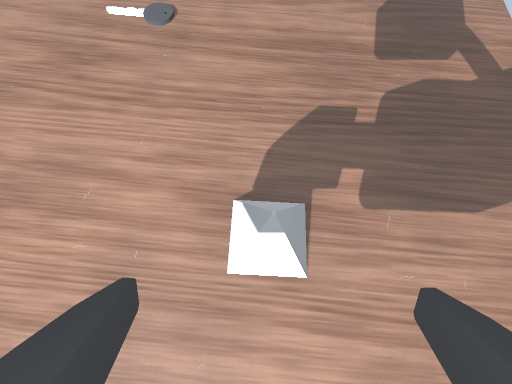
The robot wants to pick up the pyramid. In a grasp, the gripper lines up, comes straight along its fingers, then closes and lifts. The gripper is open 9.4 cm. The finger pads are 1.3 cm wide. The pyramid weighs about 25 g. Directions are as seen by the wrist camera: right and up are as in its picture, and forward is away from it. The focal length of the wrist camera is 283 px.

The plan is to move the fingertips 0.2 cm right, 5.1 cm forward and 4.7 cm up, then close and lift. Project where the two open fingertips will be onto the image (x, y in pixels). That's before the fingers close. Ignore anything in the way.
(182, 166) and (364, 172)

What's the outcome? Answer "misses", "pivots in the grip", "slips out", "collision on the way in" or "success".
misses

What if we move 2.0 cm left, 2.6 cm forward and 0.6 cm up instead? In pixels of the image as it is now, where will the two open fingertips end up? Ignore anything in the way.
(115, 256) and (335, 264)

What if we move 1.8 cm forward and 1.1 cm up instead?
(156, 247) and (391, 255)
